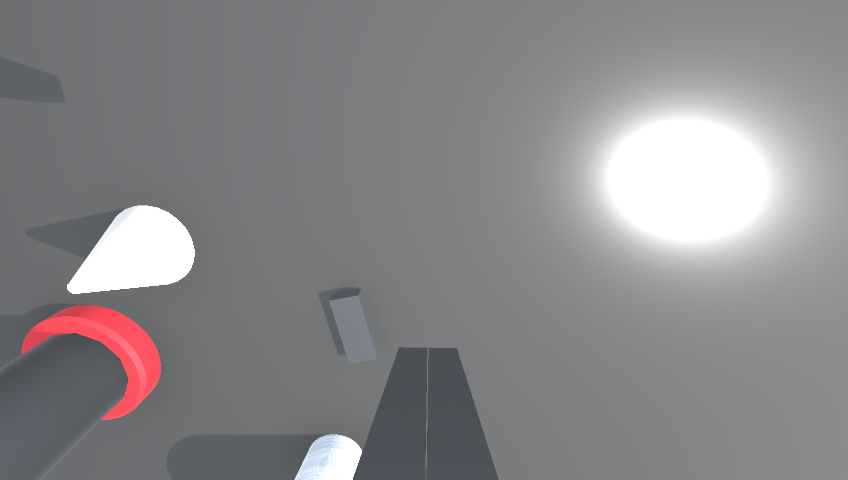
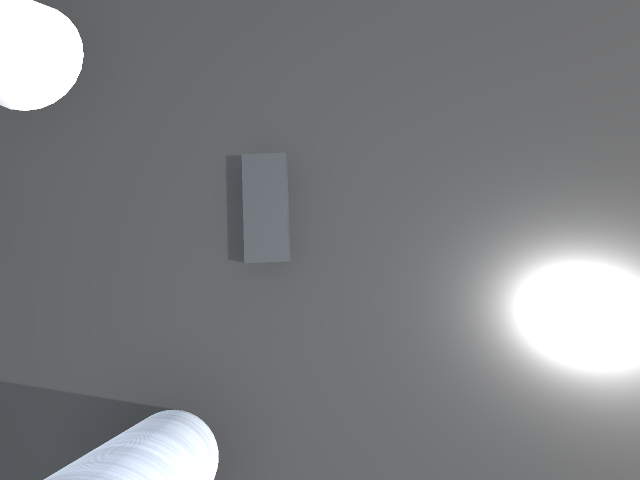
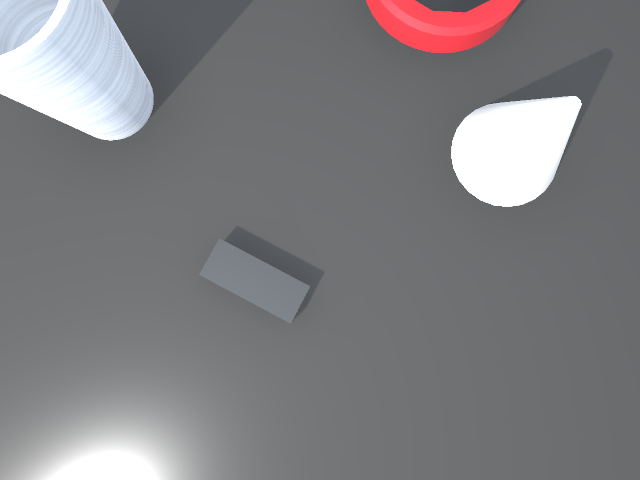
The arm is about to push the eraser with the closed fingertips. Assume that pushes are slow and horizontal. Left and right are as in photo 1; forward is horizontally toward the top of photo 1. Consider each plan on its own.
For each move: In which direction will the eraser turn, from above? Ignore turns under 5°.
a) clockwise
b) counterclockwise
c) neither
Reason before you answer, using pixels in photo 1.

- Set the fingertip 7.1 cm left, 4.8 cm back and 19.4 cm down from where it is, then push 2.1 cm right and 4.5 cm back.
Center of mass: (355, 326)
Path: (325, 249) to (359, 309)
Looking along the push, its line passes 1.0 cm left of the center of mass.
Pushing on the left turns it clockwise.
Answer: a

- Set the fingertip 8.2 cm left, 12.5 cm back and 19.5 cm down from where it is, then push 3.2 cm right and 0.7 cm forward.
Center of mass: (355, 326)
Path: (319, 346) to (362, 338)
Looking along the push, its line passes 1.1 cm right of the center of mass.
Pushing on the right turns it counterclockwise.
Answer: b

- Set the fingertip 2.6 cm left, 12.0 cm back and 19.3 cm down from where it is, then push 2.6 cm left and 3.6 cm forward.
Center of mass: (355, 326)
Path: (393, 342) to (356, 298)
Looking along the push, its line passes 1.5 cm right of the center of mass.
Pushing on the right turns it counterclockwise.
Answer: b
